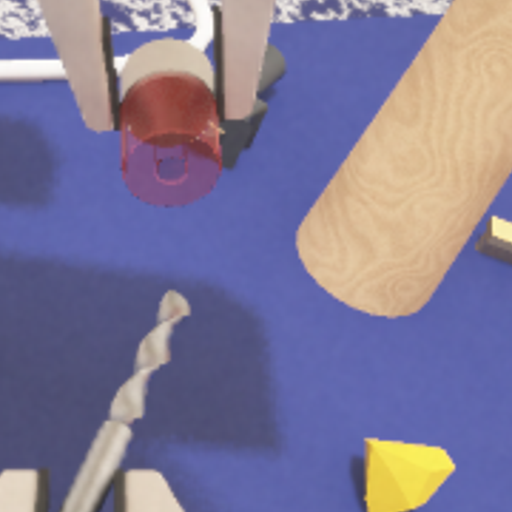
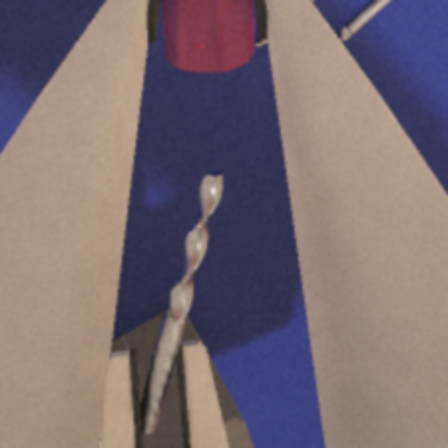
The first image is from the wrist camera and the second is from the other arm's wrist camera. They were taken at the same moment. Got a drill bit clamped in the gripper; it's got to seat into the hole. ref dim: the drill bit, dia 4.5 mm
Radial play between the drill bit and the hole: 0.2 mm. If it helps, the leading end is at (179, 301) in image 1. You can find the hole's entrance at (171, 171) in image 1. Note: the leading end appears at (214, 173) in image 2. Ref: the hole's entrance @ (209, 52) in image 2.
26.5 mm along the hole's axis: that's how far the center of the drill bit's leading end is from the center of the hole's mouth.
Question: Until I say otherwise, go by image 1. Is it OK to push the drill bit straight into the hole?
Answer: No. Swing the drill bit's rear end 17° right and 13° to the far side, pivoting on its leading end. Shift the drill bit 1 mm to the near side. Then push it straight in.
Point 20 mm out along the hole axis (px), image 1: (176, 262)
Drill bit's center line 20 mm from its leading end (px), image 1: (138, 386)
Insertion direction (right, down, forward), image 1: [0.00, -0.82, 0.57]
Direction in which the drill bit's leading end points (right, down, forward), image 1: [0.32, -0.66, 0.68]
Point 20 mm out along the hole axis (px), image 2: (213, 148)
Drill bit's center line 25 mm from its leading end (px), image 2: (181, 294)
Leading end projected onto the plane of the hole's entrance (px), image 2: (210, 49)
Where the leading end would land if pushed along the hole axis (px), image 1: (172, 177)
